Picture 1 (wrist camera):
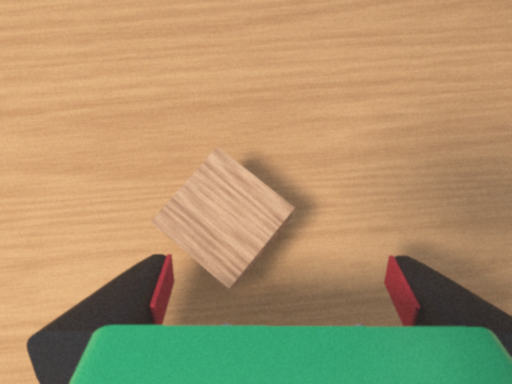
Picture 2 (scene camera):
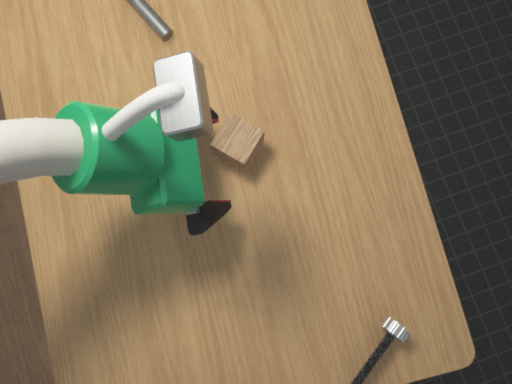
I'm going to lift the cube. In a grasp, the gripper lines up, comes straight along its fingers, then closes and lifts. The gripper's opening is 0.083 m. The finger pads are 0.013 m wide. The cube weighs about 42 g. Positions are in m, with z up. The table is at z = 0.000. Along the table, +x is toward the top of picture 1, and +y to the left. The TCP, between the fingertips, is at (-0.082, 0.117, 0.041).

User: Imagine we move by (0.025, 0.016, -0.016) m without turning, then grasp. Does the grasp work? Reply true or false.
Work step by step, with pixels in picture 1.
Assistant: Open fingertips: (147, 212) and (335, 213)
Their height above the table: 0.025 m
Way in: clear.
The fingers overlap it by 0.026 m from their tips.
Width at the pads: 0.057 m
Once gripped, the pads press on it head-on.
Weight: about 42 g
Center of mass: (226, 223)
The pads can hold that.
Answer: true
